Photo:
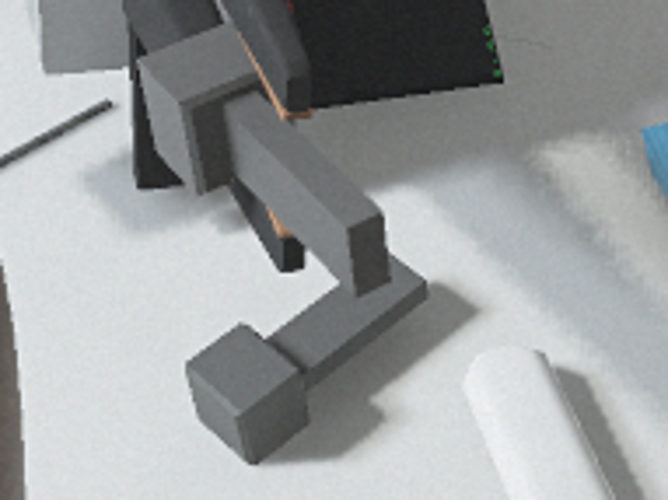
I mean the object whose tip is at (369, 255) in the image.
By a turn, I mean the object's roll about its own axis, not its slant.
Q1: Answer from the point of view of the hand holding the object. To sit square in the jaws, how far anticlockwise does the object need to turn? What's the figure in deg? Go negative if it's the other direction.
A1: 10
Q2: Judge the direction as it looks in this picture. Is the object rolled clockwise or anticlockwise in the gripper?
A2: anticlockwise
